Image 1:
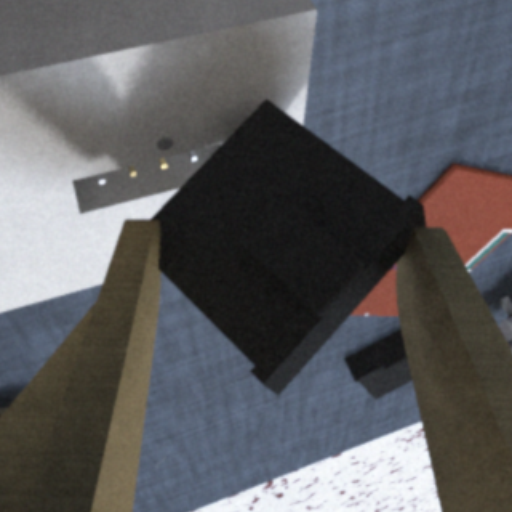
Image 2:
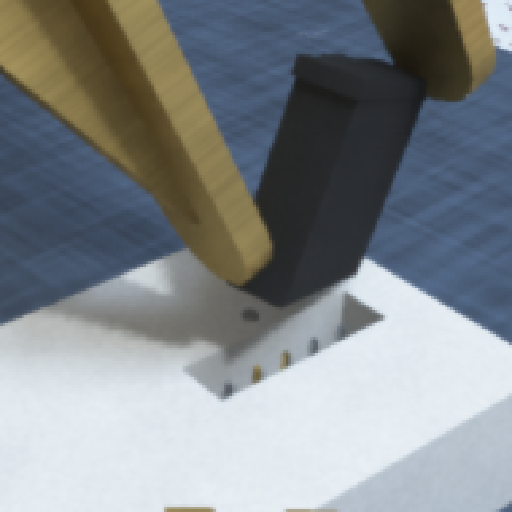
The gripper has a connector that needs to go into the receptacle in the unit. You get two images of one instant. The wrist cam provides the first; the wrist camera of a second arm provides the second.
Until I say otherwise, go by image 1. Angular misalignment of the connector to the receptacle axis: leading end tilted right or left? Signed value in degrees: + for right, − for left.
-23
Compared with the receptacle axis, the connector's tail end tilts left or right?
right
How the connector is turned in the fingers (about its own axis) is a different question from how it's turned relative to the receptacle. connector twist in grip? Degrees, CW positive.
-23°
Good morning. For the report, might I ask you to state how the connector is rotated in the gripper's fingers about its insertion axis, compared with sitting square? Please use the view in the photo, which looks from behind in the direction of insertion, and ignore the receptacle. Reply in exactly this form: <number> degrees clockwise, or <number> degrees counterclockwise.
23 degrees counterclockwise
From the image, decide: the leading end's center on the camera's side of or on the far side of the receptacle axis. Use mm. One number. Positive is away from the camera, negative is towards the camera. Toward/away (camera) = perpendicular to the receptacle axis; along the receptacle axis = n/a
-2
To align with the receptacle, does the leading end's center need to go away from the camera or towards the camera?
away
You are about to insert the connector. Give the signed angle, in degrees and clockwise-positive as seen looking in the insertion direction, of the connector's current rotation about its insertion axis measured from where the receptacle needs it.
-22°
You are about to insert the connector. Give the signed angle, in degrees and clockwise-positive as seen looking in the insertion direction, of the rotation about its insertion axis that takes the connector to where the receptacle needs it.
+22°
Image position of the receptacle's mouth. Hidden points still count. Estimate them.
(167, 174)
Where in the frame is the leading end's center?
(206, 178)
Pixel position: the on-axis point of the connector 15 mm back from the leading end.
(291, 251)
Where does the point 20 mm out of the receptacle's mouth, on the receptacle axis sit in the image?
(215, 301)
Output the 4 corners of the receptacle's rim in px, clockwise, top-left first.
(72, 180), (254, 135), (252, 169), (79, 214)
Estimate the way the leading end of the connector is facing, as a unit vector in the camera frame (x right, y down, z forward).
[-0.67, -0.55, 0.49]
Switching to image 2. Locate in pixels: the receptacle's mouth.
(286, 342)
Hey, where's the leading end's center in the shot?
(295, 280)
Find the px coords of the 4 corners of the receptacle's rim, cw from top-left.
(180, 369), (344, 290), (387, 317), (221, 401)
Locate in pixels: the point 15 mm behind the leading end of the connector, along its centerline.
(342, 151)
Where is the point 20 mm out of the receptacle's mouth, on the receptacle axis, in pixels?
(297, 181)
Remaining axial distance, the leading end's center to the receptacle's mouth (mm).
5 mm
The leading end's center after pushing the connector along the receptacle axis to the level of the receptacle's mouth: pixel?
(293, 316)
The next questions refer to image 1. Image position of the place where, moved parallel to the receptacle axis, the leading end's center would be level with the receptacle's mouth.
(195, 150)
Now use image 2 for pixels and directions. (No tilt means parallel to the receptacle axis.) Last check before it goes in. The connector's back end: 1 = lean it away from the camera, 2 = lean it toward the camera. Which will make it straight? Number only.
2
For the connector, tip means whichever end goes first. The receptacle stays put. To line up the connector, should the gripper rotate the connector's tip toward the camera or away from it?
Rotate the tip 17° away from the camera.
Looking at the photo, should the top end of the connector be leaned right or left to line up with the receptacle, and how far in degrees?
Left, 16°
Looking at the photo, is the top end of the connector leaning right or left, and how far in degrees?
Right, 16°
